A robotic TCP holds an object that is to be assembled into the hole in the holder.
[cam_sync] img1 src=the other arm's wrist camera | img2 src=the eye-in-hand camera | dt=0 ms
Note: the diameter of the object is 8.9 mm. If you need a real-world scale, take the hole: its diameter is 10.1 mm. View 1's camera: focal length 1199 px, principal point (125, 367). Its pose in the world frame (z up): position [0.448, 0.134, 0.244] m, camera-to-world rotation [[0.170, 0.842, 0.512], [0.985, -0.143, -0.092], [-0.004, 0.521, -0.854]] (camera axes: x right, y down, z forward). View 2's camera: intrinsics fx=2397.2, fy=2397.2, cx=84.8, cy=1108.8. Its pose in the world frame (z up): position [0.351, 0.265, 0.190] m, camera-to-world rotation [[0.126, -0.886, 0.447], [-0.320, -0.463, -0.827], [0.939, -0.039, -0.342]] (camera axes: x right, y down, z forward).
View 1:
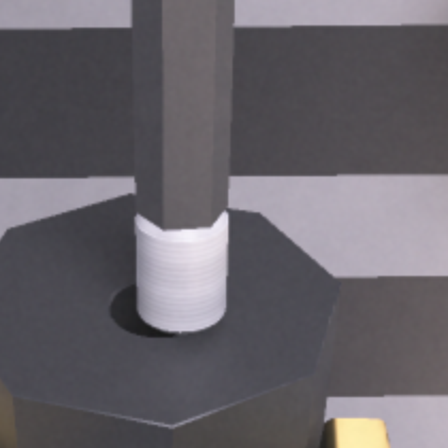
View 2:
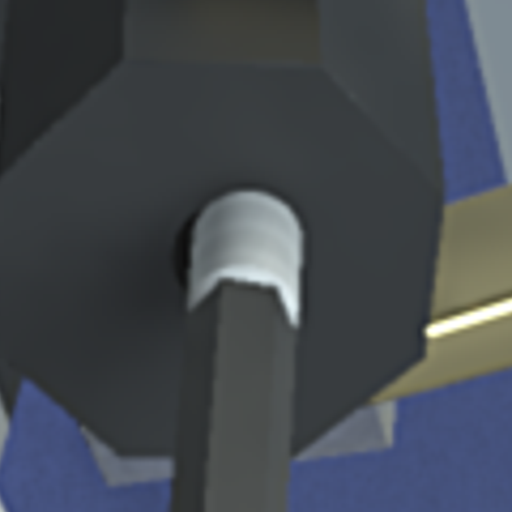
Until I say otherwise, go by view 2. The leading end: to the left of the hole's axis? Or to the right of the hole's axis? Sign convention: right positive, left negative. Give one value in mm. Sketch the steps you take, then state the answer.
Leading end at (247, 233), hole at (231, 259)
Gap along the axis ≈ 0.3 mm
Pushed straight in, it lands at (247, 231)
Its miss has a component of 16.3 px right
Scale that way ≈ 11.92 px/mm
Offset = 16.3 / 11.92 = 1.4 mm
Final answer: 1.4
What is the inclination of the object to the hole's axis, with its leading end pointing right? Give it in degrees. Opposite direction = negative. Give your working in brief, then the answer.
Leading end at (247, 233)
30 mm back along its center line: (231, 463)
If it were straight, that would be at (250, 456)
The difference has a component of 18.8 px left
At about 13.19 px/mm, that's 18.8 / 13.19 = 1.4 mm
Its rear end leans asin(1.4 / 30) = 3° that way, so its leading end points right
Final answer: 3
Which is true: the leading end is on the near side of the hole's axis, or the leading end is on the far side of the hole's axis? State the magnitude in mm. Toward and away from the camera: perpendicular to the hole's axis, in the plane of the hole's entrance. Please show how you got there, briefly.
View 2: leading end at (247, 233), hole at (231, 259)
View 1: leading end at (181, 314), hole at (159, 305)
Let g be the gap along the axis, d the offset away from view 2's camera, and s the offset to the right in view 2
s ≈ 1.4 mm
In view 2 it looks -2.0 mm out along the axis: 0.54 g + 0.84 d = -2.0
In view 1 it looks -0.9 mm out along the axis: 0.8 g + 0.13 d - 0.59 s = -0.9
Solving: g = 0.3 mm, d = -2.6 mm
Final answer: 2.6 mm to the near side
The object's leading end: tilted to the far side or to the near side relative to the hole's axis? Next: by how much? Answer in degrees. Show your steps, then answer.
If it were straight, the object would be seen about 32° from end-on
It's seen about 33° from end-on
Its rear end leans 33 - 32 = 1° to the far side, so its leading end points to the near side
Final answer: 1° to the near side
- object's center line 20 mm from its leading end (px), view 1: (182, 135)
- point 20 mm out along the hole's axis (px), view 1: (159, 133)
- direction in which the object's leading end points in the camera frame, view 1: [0.02, 0.80, 0.60]
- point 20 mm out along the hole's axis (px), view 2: (232, 403)
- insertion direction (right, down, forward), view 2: [0.03, -0.79, 0.61]
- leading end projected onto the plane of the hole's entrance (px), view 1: (181, 317)
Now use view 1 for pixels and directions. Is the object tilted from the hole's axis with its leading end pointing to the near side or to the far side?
near side
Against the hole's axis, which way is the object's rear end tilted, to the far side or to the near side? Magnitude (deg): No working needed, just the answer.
3° to the far side
